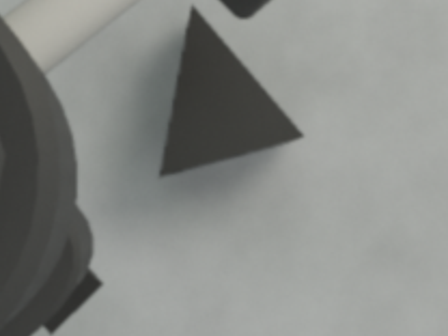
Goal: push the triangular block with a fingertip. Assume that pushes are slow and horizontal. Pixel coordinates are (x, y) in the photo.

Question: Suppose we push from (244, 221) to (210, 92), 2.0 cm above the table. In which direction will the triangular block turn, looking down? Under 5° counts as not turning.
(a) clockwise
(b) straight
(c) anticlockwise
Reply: b
